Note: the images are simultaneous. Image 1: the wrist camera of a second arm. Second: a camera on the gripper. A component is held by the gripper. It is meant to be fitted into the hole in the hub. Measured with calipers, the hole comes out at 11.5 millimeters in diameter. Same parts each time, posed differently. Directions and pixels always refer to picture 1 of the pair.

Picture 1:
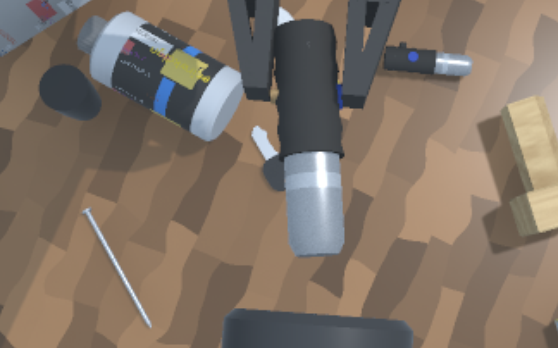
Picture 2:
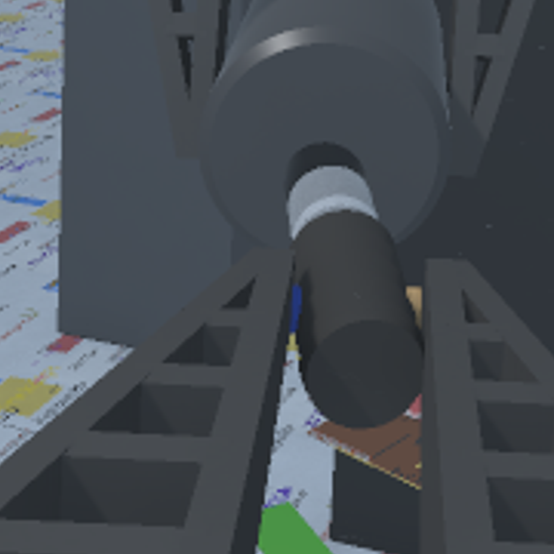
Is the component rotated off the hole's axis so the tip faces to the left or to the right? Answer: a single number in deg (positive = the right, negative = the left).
8
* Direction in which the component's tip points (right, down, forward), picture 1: [0.07, 0.99, -0.14]

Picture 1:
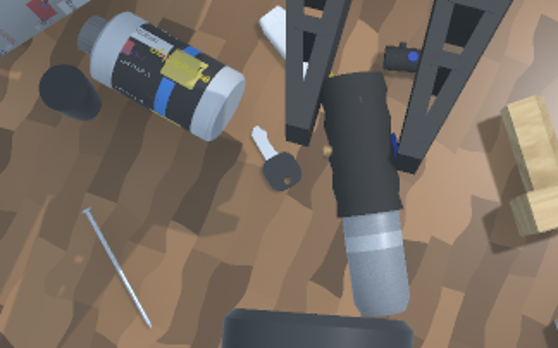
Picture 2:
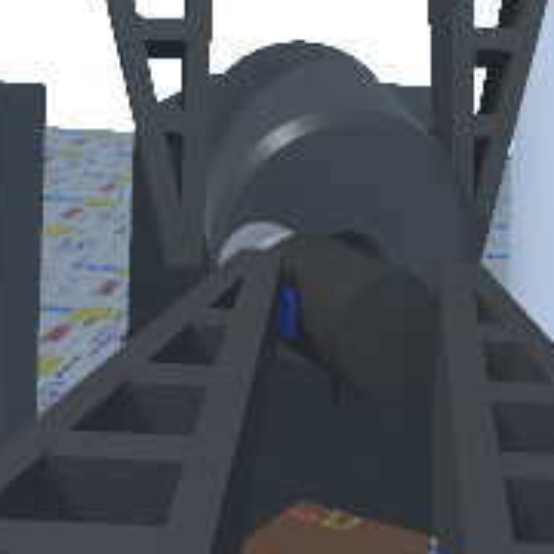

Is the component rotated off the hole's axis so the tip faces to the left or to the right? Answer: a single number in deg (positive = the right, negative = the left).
12
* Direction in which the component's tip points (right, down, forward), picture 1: [0.14, 0.99, 0.01]

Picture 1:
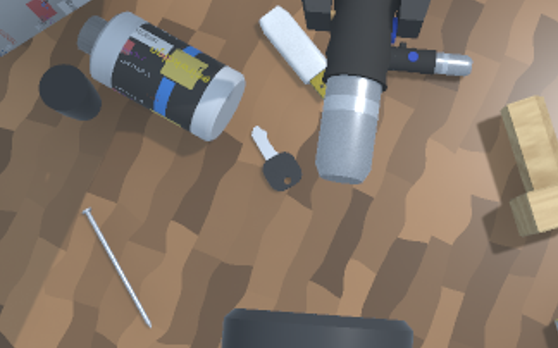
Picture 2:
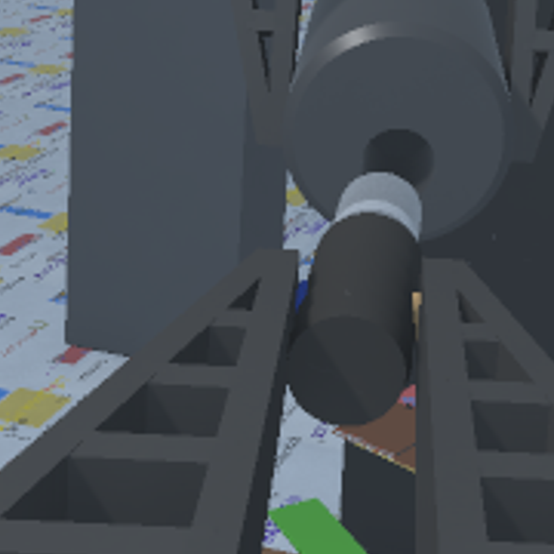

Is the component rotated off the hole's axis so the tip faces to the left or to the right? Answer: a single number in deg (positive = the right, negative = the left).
-4
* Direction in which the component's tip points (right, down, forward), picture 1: [-0.14, 0.98, -0.13]

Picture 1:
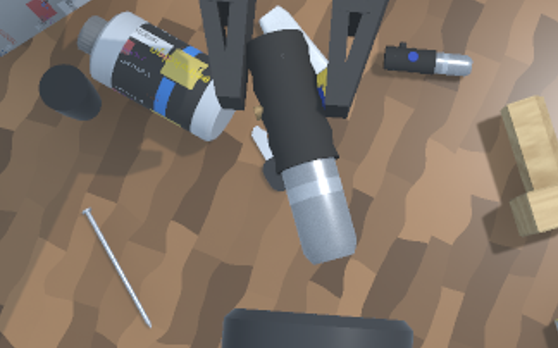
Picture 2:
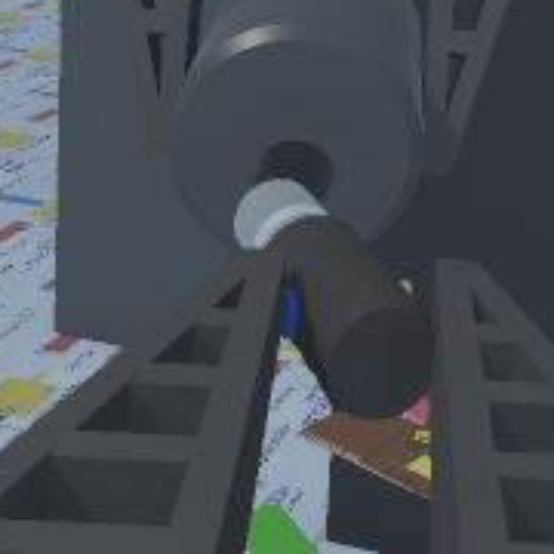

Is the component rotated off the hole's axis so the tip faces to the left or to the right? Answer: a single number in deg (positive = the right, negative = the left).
20
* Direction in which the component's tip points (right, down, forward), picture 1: [0.27, 0.96, -0.06]
